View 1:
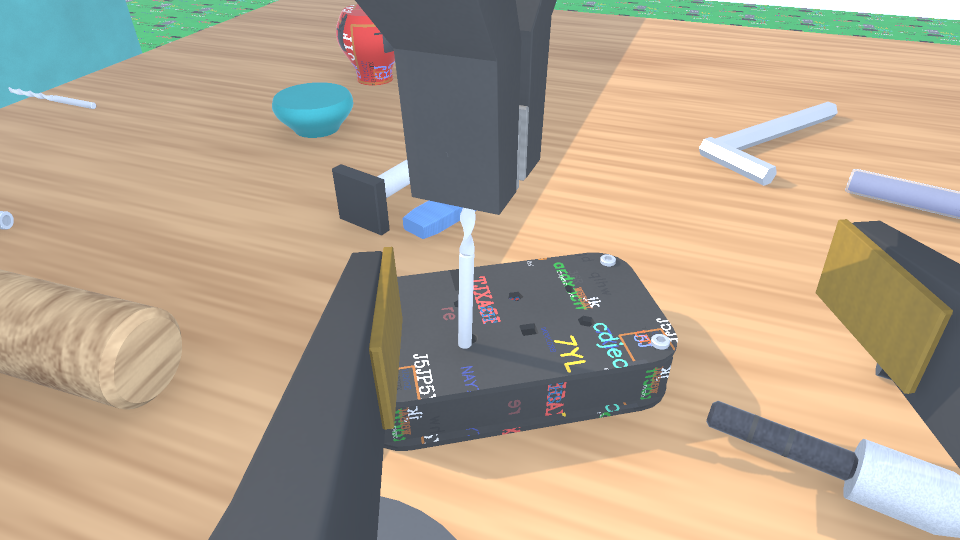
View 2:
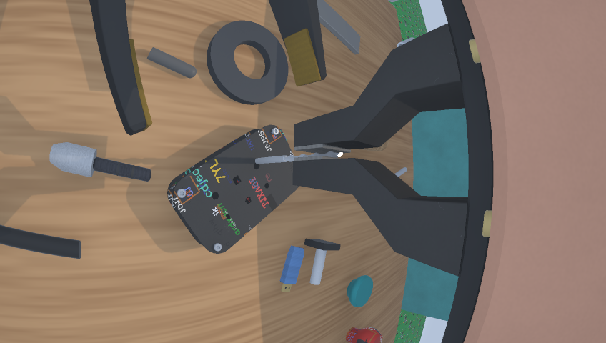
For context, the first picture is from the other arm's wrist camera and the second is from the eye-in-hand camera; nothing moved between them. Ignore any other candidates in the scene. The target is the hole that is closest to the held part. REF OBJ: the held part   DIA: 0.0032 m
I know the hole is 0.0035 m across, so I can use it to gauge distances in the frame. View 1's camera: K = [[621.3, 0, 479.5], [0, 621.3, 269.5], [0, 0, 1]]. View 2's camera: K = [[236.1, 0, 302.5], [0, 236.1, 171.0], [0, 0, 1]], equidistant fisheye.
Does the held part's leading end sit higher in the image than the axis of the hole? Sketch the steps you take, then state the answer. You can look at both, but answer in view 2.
Leading end at (257, 161), hole at (256, 165)
Gap along the axis ≈ 0.2 mm
Pushed straight in, it lands at (256, 161)
Its miss has a component of 4.9 px up in the image
Scale that way ≈ 1.8 px/mm
Offset = 4.9 / 1.8 = 2.7 mm
Answer: yes
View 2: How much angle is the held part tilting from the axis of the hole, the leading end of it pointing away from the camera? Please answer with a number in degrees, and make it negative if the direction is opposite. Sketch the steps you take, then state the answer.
If it were straight, the held part would be seen about 32° from end-on
It's seen about 30° from end-on
Its back end leans 32 - 30 = 2° towards the camera, so its leading end points away from the camera
Answer: 2
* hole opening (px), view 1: (469, 338)
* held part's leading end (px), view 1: (464, 344)
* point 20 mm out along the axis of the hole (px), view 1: (468, 270)
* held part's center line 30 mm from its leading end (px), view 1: (467, 239)
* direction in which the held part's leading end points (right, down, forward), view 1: [-0.03, 0.80, 0.60]
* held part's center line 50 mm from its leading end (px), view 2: (322, 155)
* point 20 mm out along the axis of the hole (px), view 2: (278, 164)
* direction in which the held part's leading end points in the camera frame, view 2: [-0.66, 0.01, 0.75]
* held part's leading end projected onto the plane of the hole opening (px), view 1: (464, 345)
